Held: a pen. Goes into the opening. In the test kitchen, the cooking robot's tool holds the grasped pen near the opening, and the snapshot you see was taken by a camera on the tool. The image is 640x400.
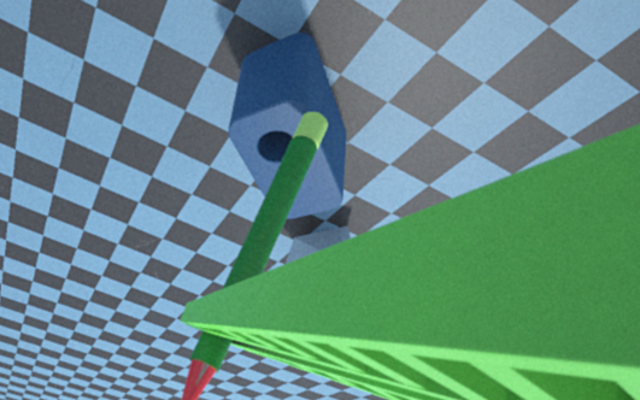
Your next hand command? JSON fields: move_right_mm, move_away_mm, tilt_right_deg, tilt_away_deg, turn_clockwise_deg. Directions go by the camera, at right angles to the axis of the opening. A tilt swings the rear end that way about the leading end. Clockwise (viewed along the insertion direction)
{"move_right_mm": -10.6, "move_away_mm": 13.3, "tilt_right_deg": 15, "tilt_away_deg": -7, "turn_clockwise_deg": 0}
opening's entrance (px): x=276, y=147
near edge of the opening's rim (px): x=278, y=131
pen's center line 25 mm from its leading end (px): x=284, y=188
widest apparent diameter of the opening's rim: 39 px
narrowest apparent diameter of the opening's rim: 31 px
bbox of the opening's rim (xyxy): [257, 131, 296, 162]
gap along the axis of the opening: 3 mm
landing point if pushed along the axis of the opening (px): x=316, y=112
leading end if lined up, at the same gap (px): x=275, y=154
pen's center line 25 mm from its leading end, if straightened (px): x=309, y=185
